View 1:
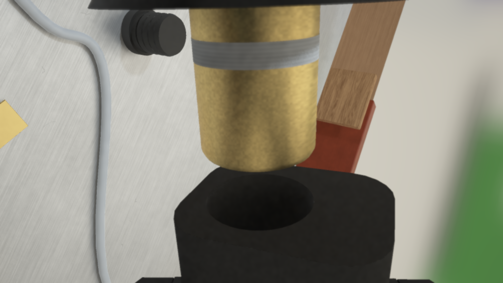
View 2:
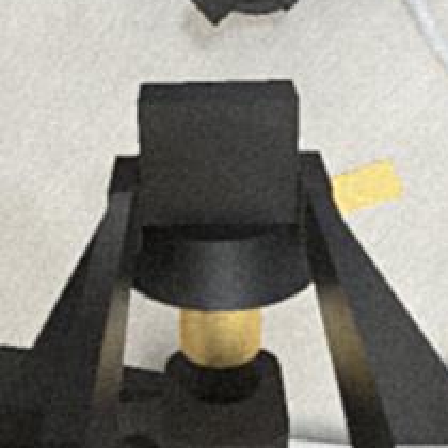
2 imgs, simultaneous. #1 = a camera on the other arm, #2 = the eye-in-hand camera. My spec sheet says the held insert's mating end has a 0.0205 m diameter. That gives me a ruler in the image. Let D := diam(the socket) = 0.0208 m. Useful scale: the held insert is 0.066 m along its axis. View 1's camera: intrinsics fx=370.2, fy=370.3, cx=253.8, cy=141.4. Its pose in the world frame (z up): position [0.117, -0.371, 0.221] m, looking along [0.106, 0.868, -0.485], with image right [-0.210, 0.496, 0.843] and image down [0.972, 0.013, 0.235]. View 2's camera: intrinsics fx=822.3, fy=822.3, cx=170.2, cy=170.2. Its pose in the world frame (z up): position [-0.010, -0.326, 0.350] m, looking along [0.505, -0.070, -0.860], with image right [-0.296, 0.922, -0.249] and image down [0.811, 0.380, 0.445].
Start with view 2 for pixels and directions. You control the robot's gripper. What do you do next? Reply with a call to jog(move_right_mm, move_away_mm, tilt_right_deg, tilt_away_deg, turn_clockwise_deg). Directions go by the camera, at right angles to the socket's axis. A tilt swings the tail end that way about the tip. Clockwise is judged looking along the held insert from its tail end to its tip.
jog(0.0, 0.0, 0, 0, 0)
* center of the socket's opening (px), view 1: (259, 198)
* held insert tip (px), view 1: (258, 147)
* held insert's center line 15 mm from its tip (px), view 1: (256, 65)
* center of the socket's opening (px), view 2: (220, 378)
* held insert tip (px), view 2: (220, 343)
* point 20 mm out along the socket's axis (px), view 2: (219, 312)
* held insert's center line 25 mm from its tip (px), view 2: (219, 256)
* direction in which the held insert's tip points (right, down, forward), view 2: [0.03, 0.92, 0.40]
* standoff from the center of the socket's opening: 10.7 mm
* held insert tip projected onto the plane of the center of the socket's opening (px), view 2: (220, 378)
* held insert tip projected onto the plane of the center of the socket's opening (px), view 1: (259, 198)
